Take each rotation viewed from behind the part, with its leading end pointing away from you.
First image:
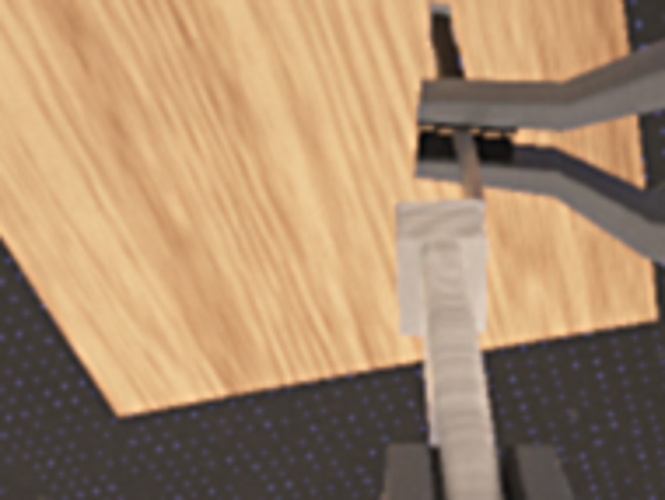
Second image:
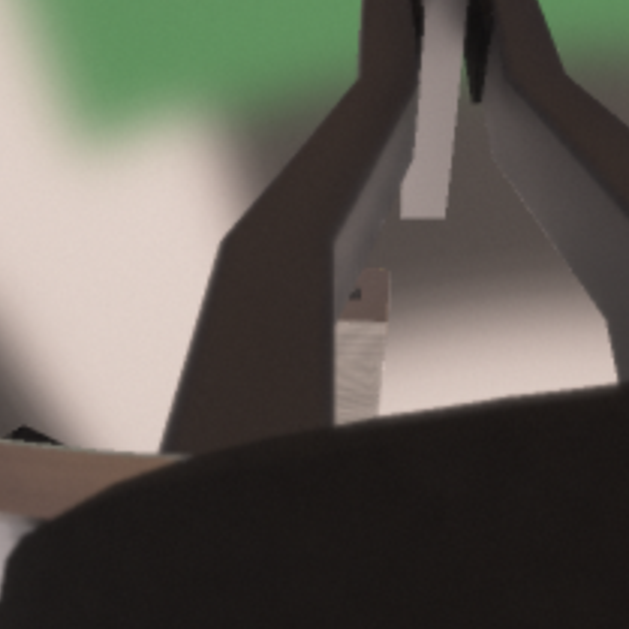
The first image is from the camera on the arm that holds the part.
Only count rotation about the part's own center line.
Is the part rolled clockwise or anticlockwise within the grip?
anticlockwise
